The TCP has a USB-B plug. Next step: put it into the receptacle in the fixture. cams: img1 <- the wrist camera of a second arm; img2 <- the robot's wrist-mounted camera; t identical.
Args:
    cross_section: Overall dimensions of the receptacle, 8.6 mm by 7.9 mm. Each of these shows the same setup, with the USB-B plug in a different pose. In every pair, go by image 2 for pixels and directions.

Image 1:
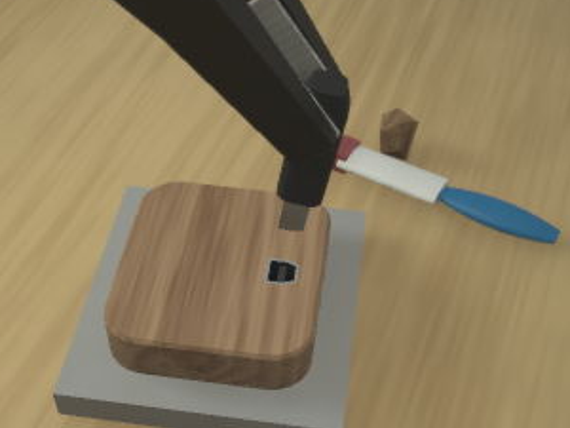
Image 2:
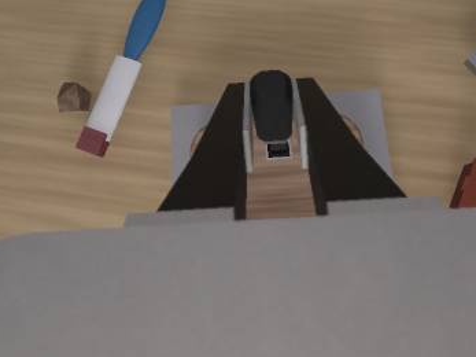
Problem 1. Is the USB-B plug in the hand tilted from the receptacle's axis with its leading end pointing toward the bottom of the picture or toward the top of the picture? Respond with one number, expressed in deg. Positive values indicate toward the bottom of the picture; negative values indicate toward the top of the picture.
9
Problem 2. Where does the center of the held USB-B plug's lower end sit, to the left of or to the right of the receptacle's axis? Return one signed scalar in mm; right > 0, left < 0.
-0.2
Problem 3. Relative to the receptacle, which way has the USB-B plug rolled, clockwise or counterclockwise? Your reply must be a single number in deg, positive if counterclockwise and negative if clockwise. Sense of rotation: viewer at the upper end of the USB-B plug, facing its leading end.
-1
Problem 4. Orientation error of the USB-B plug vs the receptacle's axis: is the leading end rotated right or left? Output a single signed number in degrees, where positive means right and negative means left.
-2
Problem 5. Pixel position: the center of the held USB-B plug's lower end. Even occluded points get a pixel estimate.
[274, 134]
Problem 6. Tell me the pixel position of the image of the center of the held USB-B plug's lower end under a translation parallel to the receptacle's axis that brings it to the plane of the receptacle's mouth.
[277, 142]
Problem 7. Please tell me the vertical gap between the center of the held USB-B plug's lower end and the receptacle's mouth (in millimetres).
20.1

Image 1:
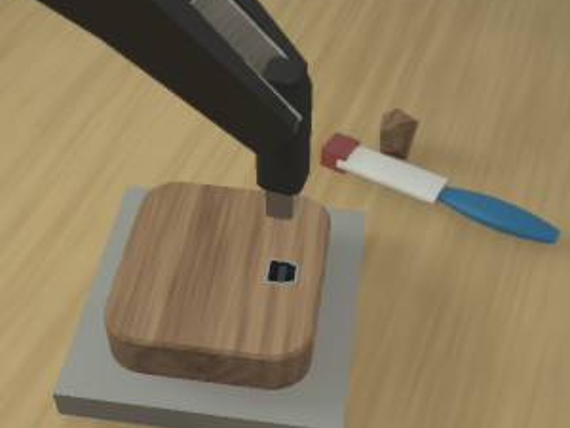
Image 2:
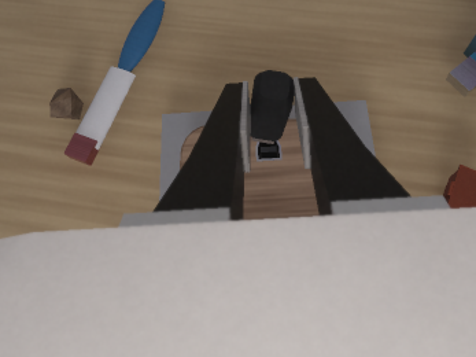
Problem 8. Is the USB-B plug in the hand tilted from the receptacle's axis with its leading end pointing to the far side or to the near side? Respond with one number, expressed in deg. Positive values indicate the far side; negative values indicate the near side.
2
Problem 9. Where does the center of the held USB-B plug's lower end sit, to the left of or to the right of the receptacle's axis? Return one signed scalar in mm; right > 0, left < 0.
-1.1
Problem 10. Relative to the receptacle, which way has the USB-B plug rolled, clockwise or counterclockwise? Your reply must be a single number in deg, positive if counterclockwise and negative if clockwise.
-11
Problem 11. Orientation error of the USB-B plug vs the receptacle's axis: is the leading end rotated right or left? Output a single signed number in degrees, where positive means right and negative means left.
-6
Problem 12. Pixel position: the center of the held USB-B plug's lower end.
[263, 132]
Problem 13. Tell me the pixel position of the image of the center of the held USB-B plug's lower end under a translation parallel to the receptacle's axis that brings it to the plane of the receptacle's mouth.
[266, 150]
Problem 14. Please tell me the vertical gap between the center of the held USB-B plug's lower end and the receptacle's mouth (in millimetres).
23.2

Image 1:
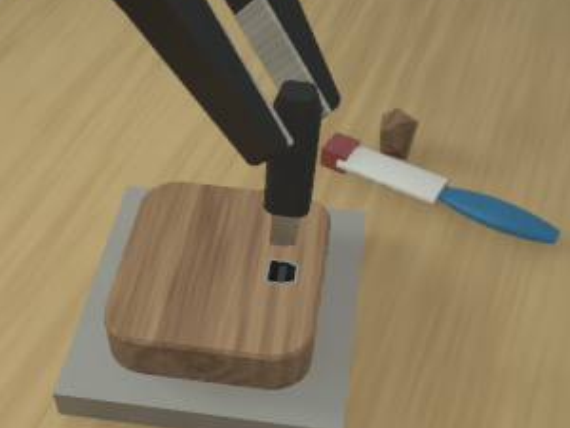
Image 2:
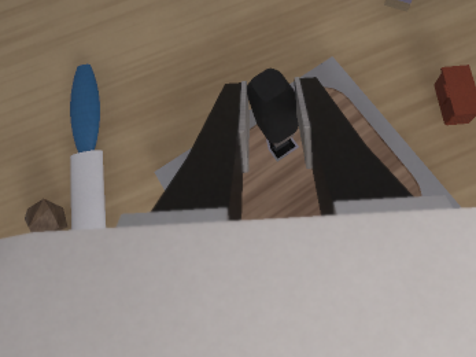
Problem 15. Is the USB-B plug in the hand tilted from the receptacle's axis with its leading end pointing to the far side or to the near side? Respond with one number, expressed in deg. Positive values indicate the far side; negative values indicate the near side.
0
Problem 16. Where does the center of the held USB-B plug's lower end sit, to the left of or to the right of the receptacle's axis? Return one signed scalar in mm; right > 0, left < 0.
-0.3
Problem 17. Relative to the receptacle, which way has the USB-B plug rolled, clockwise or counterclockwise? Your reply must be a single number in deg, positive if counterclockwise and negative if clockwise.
-1
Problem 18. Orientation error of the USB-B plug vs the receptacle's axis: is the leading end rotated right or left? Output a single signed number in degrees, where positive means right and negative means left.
3
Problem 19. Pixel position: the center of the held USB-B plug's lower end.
[279, 133]
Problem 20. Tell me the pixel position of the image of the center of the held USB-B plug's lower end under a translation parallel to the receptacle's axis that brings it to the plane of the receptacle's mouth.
[280, 144]
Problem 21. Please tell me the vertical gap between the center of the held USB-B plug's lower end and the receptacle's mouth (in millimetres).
13.6

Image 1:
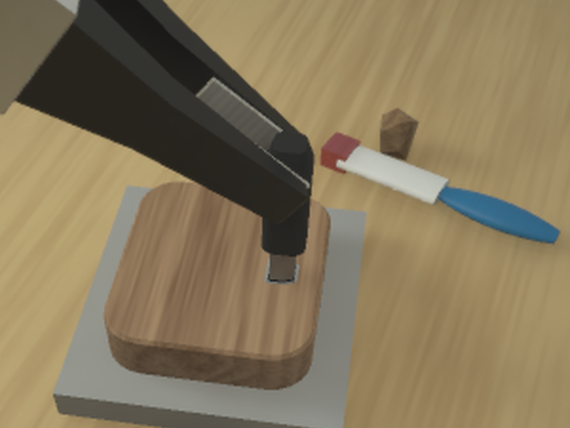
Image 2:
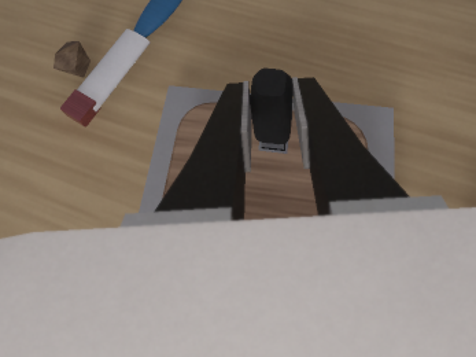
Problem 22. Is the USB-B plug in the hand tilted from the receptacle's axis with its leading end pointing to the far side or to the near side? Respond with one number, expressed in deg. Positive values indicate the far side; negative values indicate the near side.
0
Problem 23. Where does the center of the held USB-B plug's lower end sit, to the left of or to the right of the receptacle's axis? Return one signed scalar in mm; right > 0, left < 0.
-0.1
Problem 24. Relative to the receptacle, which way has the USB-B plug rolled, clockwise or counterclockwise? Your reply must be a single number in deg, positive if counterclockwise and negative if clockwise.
0
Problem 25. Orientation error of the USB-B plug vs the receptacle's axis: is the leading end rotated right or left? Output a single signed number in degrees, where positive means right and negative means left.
0
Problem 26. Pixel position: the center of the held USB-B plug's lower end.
[273, 138]
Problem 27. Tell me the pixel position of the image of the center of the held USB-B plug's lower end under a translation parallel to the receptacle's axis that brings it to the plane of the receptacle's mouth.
[273, 138]
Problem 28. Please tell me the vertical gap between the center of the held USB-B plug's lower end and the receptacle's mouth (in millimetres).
0.2

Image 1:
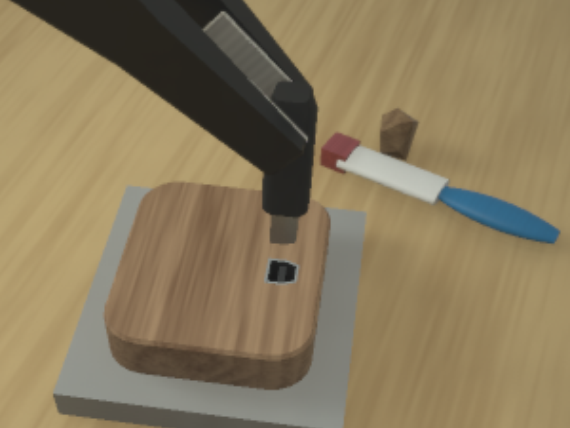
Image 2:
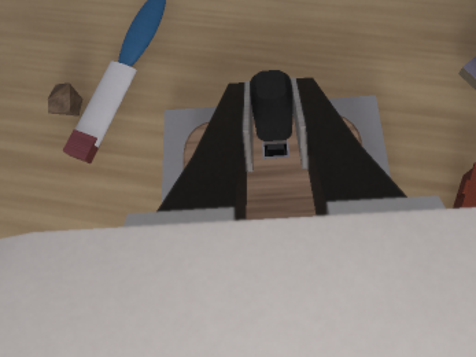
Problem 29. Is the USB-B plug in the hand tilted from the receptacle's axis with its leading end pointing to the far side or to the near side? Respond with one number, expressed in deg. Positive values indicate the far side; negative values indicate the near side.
0
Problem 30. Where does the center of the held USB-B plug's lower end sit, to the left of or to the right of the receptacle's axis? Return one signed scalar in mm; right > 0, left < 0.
0.0
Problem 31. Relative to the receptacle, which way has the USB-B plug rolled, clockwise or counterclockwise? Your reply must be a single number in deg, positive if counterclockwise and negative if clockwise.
0
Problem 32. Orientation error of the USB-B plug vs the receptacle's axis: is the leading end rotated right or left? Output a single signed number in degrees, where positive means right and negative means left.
0
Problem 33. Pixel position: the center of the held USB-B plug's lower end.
[274, 134]
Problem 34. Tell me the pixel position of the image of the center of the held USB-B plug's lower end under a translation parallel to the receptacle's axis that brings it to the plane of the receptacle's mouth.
[275, 146]
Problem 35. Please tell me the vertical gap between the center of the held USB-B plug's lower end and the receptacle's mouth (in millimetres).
14.7

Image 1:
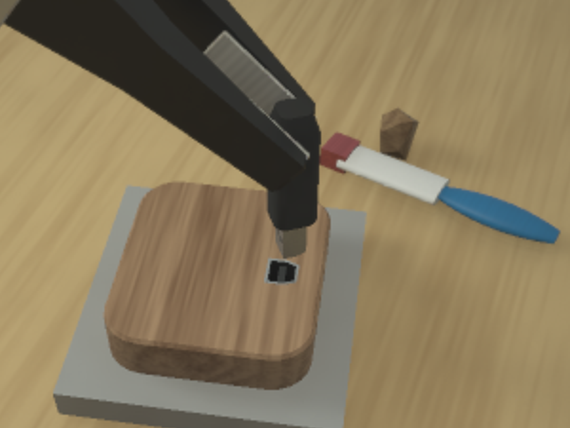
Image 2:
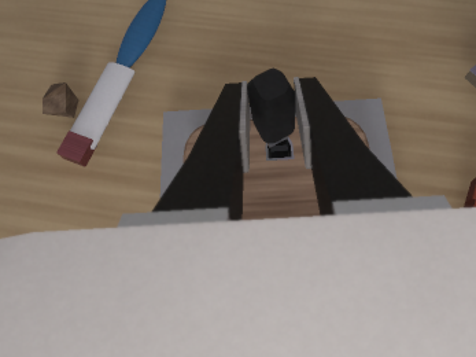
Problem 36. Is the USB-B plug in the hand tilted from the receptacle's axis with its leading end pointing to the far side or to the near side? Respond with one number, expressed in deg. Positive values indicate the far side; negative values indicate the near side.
2
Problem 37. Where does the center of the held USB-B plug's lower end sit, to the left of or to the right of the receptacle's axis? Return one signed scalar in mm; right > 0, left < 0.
-1.8
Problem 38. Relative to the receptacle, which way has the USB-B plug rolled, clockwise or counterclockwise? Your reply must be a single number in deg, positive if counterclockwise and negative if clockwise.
24
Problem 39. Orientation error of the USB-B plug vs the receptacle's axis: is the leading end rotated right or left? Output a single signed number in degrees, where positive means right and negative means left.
1
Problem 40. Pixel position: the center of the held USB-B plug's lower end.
[274, 134]
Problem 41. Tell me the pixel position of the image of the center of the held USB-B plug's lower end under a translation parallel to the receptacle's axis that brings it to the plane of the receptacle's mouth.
[274, 142]
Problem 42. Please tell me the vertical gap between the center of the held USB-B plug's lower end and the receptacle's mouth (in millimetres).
8.5
